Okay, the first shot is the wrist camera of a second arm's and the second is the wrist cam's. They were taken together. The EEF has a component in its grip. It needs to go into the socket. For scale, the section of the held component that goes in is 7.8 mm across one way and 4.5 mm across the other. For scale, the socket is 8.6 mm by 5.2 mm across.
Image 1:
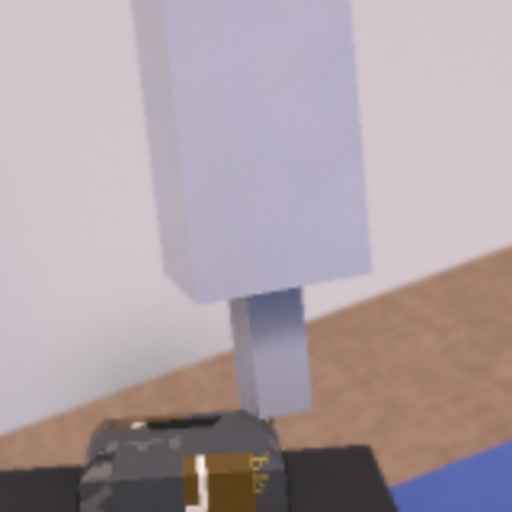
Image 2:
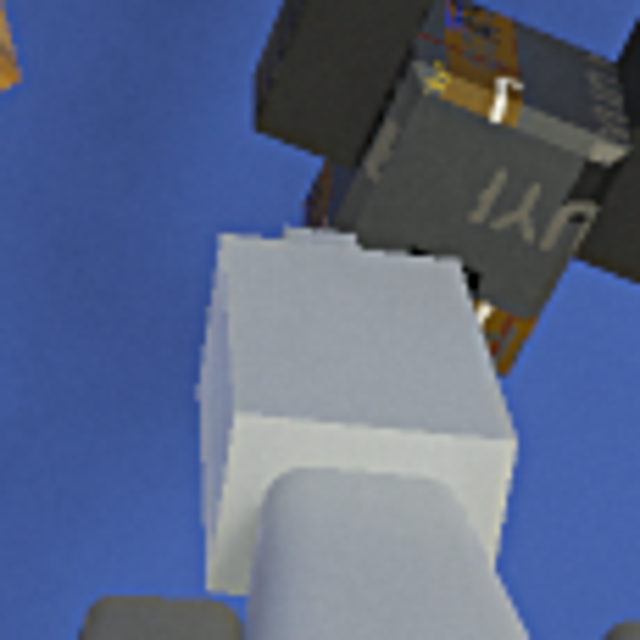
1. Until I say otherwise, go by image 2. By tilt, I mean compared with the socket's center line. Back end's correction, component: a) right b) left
b

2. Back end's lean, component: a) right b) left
a

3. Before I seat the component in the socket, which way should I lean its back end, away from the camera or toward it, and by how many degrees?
Away from the camera, by 7 degrees.

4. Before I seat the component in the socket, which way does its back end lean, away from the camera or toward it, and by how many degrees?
Toward the camera, by 7 degrees.

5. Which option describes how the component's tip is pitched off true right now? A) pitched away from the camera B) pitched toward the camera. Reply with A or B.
A

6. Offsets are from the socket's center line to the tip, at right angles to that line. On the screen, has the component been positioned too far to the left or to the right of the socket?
It has been positioned too far to the left.

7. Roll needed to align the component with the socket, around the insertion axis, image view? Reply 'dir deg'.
cw 15

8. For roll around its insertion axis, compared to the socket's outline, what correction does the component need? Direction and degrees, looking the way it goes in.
Clockwise 15°

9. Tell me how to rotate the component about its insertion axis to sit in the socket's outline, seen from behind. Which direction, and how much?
Clockwise, 15 degrees

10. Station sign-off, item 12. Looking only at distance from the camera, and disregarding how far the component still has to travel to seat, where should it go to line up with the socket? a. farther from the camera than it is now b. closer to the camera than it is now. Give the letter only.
a
